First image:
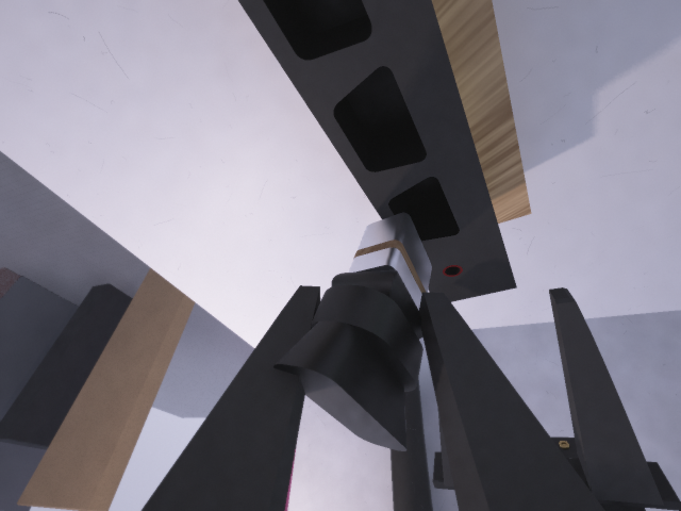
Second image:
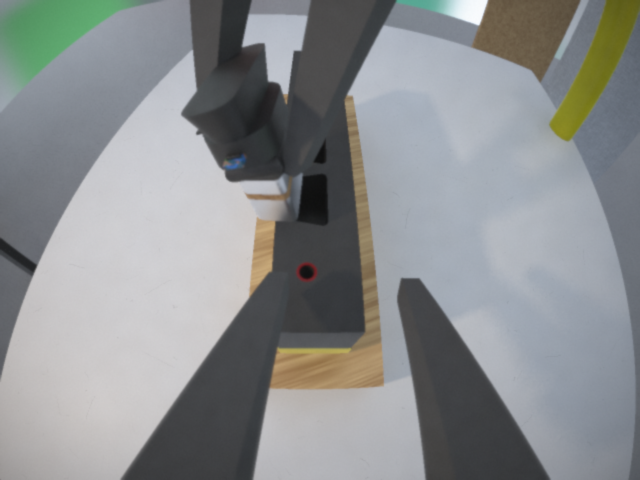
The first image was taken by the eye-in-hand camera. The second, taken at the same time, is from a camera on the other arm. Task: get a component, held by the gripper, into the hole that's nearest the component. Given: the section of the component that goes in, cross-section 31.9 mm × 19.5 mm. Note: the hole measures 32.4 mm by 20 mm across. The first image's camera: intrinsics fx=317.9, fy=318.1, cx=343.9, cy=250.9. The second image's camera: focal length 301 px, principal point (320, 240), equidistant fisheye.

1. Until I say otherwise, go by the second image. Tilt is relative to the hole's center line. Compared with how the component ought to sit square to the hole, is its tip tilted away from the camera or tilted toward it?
Toward it

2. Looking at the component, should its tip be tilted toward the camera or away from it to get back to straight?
away

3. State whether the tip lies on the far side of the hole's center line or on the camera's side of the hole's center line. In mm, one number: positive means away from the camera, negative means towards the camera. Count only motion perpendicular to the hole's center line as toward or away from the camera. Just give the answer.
-3.8

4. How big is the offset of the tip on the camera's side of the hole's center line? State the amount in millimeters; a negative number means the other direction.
3.8

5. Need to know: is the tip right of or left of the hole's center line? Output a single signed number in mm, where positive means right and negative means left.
-12.9

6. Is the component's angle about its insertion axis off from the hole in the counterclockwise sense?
No.
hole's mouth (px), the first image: (423, 215)
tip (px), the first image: (398, 243)
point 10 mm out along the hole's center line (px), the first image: (426, 234)
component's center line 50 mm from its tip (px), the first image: (363, 361)
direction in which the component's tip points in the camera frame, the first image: [0.32, -0.73, 0.60]
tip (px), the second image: (281, 198)
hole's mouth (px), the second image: (307, 197)
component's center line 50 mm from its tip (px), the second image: (243, 107)
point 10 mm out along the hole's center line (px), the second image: (307, 185)
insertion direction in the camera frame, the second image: [-0.04, 0.48, 0.87]
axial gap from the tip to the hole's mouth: 5.8 mm
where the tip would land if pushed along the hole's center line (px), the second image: (281, 205)
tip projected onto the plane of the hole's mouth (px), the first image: (398, 233)
